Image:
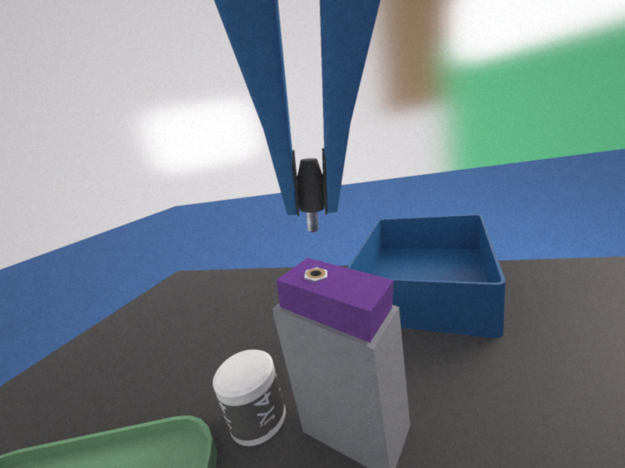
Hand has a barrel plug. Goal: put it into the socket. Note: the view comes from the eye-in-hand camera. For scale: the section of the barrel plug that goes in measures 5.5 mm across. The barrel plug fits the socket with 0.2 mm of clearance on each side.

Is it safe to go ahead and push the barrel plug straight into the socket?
Yes. It's lined up and straight, so slide it straight in.
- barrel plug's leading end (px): (313, 230)
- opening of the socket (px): (315, 273)
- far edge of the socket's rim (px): (315, 270)
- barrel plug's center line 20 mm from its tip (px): (310, 189)
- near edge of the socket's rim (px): (316, 276)
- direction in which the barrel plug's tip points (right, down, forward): [0.06, 0.92, 0.39]
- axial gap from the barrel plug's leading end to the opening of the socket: 23 mm
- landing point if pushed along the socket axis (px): (315, 273)
